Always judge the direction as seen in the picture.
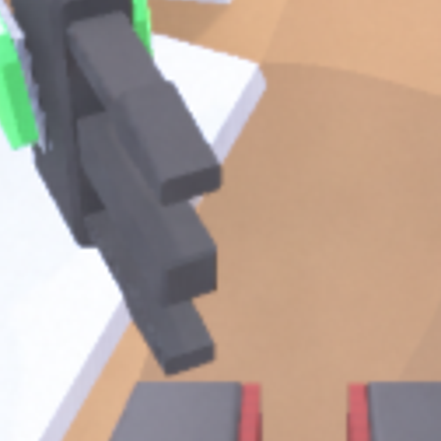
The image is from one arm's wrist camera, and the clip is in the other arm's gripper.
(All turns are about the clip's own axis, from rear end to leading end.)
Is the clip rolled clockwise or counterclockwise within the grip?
Clockwise

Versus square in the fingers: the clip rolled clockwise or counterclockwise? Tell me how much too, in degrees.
5 deg clockwise
